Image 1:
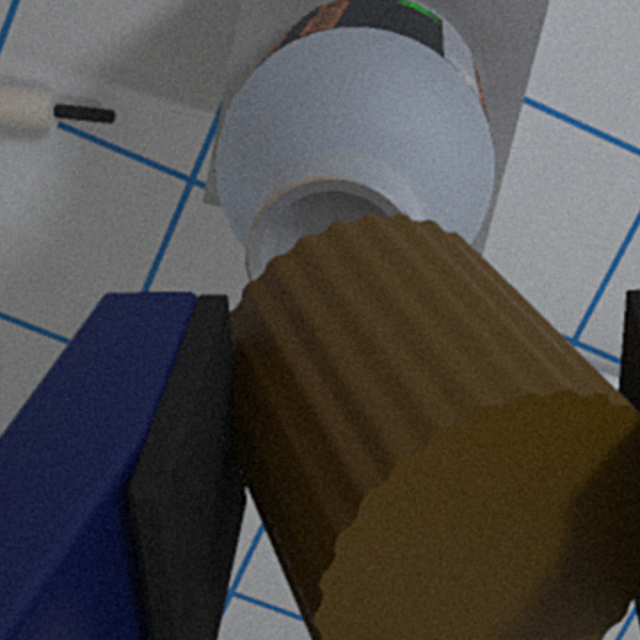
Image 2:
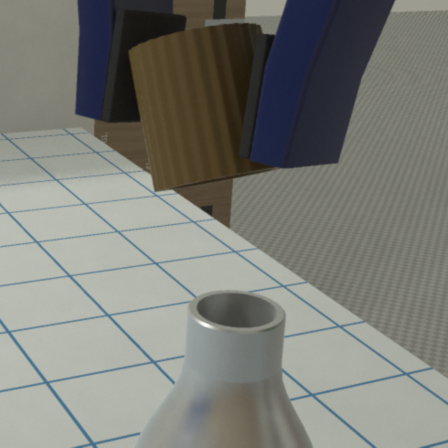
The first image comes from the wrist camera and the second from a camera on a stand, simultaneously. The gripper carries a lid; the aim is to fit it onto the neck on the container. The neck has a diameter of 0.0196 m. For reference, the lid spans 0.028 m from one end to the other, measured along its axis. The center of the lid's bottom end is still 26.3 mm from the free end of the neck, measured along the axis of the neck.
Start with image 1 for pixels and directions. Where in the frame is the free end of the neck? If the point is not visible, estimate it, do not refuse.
(333, 260)

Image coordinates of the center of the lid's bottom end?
(363, 353)

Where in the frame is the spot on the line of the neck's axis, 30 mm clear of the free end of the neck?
(302, 386)

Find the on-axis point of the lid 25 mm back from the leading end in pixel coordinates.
(489, 537)

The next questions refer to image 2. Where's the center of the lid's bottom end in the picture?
(221, 179)

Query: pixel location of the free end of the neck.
(236, 309)

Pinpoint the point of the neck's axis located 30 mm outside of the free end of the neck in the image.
(247, 165)

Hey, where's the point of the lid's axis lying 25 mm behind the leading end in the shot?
(197, 53)

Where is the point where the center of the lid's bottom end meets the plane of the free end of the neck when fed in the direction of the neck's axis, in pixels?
(212, 304)

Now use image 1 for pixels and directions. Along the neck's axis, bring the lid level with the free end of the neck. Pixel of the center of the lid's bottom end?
(378, 249)

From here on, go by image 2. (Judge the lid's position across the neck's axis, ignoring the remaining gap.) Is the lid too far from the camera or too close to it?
Too far from the camera, by 2 mm.

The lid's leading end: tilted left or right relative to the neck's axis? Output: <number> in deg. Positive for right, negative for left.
+15

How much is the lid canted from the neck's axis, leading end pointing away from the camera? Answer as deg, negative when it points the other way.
-20

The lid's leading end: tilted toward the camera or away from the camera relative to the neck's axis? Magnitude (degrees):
toward, 20 degrees
